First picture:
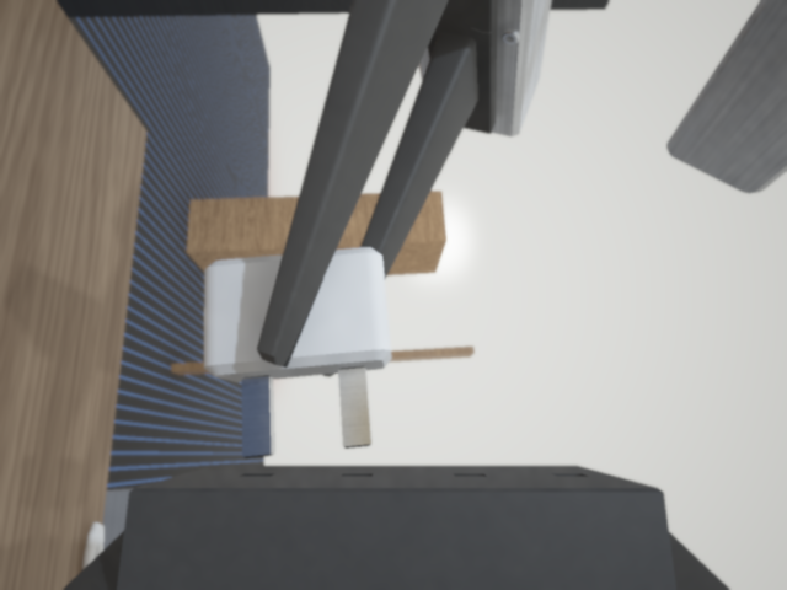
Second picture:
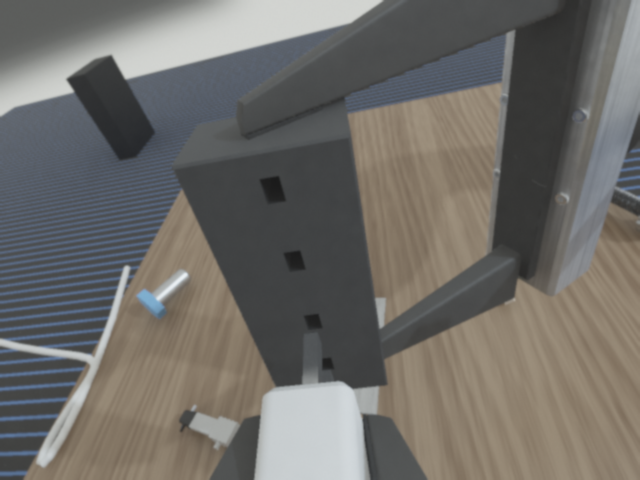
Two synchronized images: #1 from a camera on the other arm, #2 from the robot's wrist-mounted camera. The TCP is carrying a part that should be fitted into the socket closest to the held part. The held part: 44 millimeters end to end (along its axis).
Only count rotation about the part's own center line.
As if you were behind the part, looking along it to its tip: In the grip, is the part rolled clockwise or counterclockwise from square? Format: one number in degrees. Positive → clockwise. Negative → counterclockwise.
-11.1
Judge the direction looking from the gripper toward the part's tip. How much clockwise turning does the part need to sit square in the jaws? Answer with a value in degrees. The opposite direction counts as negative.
+11.1
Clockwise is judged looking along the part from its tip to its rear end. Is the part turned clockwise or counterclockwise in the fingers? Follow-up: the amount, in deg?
11.1 degrees clockwise
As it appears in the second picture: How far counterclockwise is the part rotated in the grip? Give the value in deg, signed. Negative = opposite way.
+11.1
